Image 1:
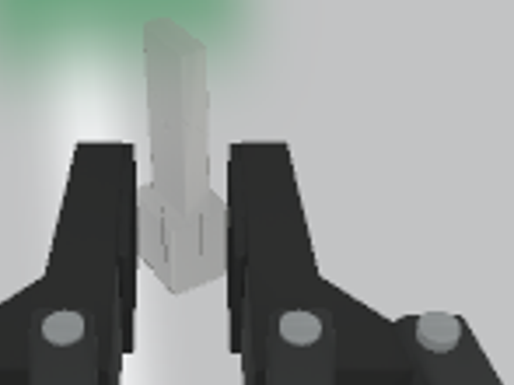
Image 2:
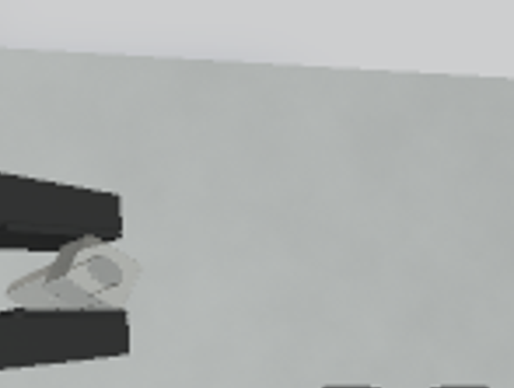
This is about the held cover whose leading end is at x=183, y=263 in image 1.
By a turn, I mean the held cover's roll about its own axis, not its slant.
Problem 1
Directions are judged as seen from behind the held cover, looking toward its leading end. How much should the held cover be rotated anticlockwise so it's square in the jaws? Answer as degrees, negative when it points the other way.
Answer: -30
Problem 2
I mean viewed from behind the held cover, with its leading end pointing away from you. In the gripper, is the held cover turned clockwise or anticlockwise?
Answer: anticlockwise
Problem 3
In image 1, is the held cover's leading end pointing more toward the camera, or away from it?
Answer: away
